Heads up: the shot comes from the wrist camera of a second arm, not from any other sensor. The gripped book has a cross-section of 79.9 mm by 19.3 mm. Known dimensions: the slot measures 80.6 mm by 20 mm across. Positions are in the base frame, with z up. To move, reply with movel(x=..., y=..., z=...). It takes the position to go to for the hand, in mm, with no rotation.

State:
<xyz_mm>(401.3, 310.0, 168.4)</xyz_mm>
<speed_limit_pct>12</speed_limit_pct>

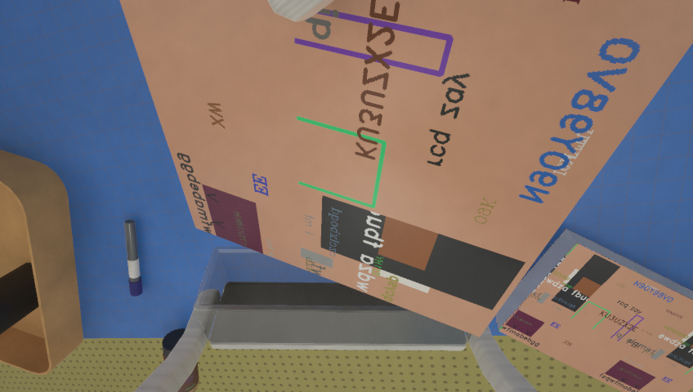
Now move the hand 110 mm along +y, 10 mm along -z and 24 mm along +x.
movel(x=425.3, y=420.0, z=158.4)
